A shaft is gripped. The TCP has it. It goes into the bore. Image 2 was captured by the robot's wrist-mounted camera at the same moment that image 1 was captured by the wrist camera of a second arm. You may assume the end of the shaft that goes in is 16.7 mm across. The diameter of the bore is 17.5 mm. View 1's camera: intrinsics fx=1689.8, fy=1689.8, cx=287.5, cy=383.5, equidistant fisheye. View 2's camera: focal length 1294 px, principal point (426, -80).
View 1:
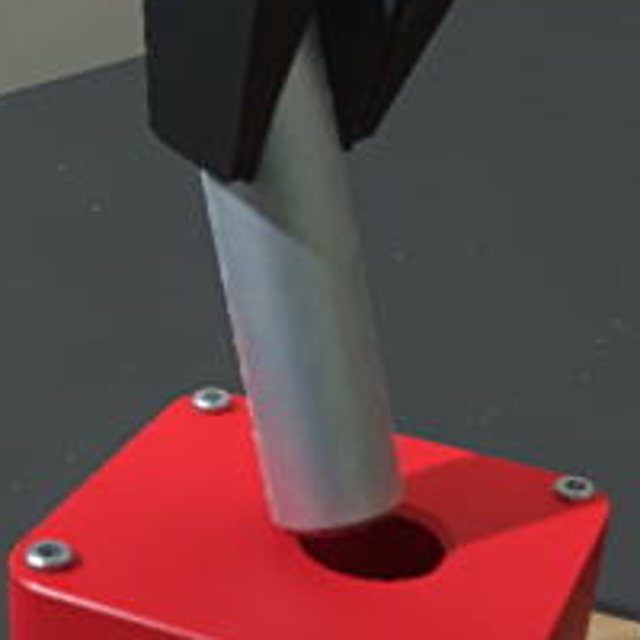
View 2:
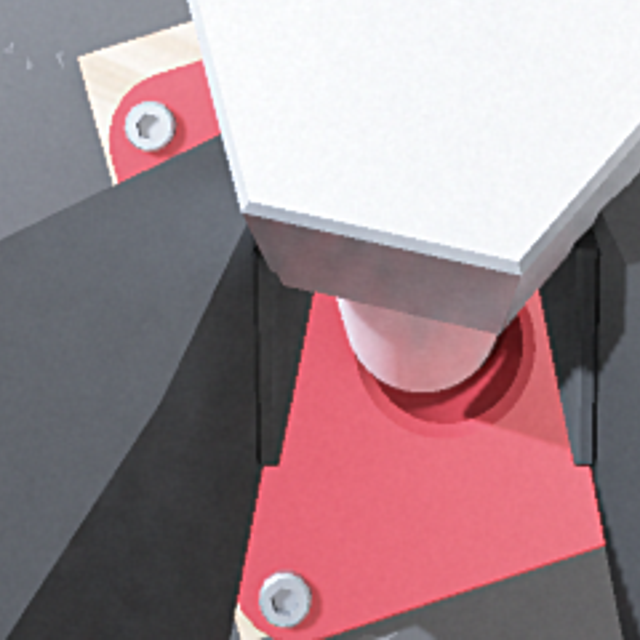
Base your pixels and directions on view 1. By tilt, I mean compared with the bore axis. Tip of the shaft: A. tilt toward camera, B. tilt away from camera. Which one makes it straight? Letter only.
B
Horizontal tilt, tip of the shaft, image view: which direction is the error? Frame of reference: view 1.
Right
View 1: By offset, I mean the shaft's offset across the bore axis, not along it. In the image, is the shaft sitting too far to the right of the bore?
No
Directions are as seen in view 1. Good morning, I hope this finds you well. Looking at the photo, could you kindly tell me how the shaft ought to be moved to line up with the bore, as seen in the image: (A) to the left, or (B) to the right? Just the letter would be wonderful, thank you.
B
